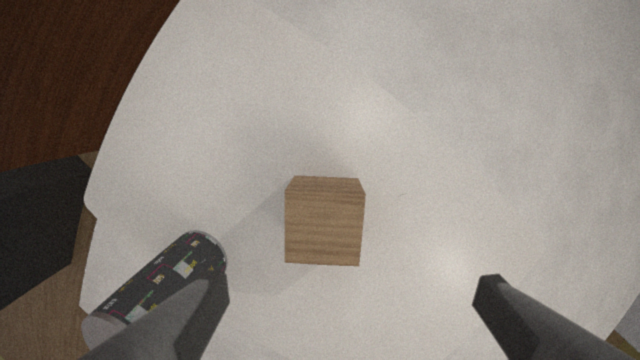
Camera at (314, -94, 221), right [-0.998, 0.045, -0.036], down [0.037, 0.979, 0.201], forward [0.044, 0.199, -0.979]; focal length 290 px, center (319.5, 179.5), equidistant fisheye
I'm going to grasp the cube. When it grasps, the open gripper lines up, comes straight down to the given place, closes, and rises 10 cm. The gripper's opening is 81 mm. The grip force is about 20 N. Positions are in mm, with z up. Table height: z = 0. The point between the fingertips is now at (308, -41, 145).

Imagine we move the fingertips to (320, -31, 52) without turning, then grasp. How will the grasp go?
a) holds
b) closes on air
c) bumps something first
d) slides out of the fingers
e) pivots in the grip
b

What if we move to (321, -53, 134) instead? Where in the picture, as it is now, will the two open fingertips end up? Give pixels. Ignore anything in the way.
(200, 239) and (434, 249)

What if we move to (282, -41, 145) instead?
(310, 290) and (533, 279)

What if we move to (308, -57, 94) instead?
(259, 199) and (431, 204)

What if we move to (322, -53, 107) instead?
(223, 217) and (411, 224)
